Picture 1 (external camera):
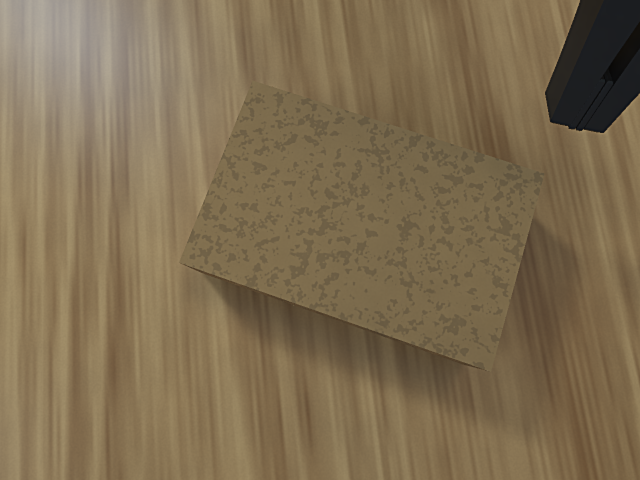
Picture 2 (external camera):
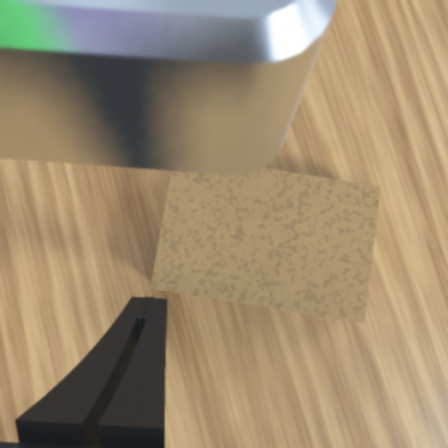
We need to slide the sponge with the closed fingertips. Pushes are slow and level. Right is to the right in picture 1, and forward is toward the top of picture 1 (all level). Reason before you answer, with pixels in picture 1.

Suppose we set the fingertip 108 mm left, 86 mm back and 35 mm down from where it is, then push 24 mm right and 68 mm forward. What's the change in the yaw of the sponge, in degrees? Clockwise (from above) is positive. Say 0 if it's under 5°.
Center of mass: (361, 226)
Path: (222, 401) to (293, 206)
Looking along the push, its line passes 26 mm left of the center of mass.
Pushing on the left turns it clockwise.
Answer: 31
